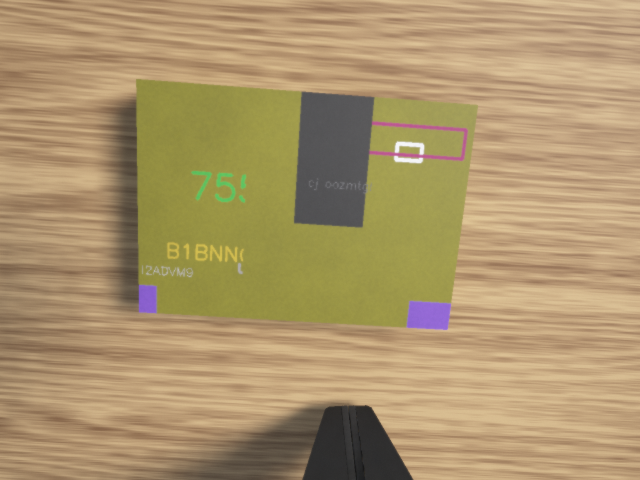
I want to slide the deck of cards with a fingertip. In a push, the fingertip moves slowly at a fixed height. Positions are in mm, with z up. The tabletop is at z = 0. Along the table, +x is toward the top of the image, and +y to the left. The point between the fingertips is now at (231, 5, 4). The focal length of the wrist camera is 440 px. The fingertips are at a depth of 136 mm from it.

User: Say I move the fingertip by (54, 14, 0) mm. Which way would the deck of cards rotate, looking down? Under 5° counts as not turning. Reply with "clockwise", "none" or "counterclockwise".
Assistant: none

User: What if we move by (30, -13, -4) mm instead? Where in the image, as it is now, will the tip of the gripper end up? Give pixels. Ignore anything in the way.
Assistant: (390, 313)
